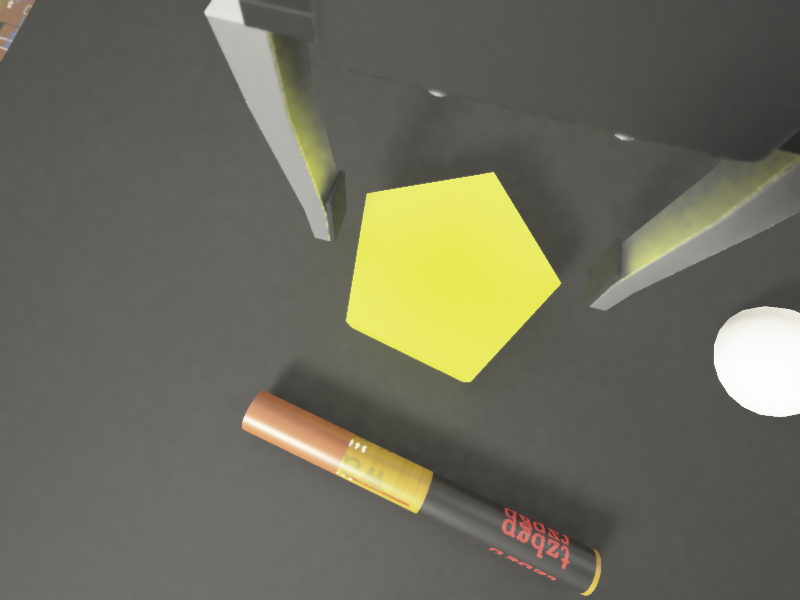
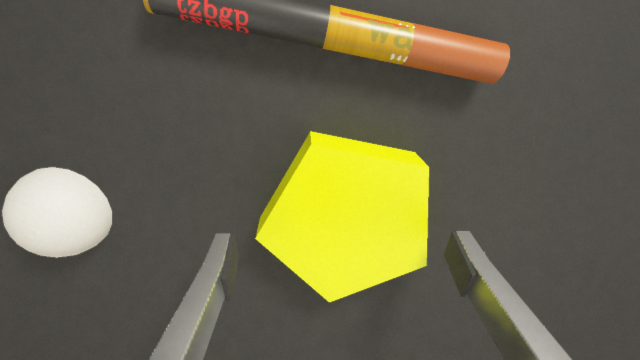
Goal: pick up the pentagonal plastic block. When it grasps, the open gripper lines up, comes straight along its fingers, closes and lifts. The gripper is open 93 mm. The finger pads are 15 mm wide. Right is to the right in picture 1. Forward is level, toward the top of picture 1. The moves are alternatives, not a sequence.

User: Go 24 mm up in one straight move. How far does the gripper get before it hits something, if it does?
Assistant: All the way

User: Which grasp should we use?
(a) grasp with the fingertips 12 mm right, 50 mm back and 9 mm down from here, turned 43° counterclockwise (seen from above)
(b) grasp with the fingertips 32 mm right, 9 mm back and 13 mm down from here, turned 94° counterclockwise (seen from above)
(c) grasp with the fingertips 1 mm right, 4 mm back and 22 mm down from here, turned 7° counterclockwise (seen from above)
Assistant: (c)

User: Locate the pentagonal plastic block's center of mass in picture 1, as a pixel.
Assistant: [445, 274]
